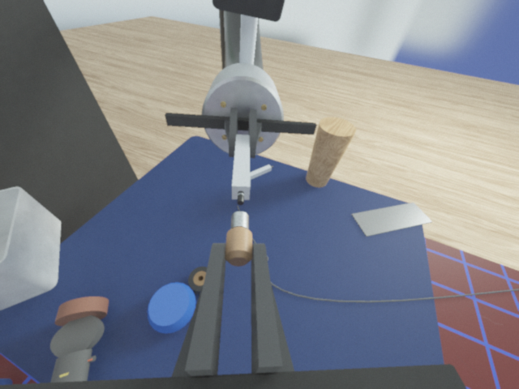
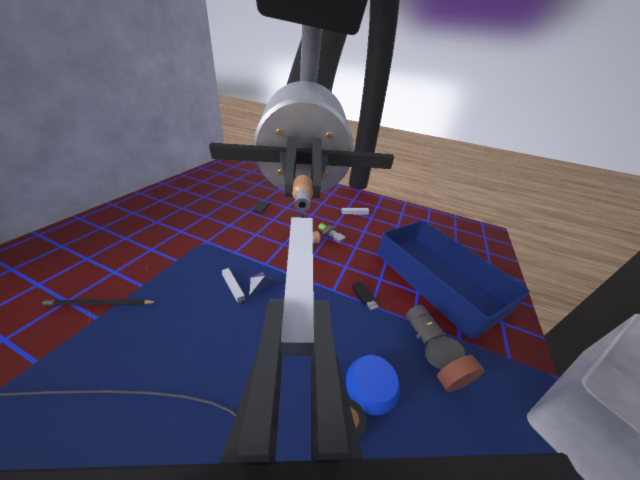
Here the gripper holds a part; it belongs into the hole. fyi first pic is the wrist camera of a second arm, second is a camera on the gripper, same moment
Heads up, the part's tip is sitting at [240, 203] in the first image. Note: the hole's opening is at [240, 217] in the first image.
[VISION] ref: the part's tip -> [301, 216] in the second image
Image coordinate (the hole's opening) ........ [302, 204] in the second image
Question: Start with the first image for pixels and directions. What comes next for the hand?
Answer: It's lined up and straight, so push it straight in.
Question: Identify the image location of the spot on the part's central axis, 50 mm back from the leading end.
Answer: [242, 152]
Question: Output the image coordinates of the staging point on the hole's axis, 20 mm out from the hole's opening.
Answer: [240, 190]
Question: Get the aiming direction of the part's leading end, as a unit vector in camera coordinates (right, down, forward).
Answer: [0.04, 0.68, -0.73]
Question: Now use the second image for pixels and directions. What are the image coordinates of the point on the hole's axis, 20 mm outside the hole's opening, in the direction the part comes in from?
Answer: [301, 229]
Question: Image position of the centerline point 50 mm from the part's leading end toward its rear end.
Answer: [298, 300]
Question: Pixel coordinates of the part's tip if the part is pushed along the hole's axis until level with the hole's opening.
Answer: [302, 204]
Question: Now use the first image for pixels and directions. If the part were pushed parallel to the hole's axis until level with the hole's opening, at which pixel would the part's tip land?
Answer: [240, 217]
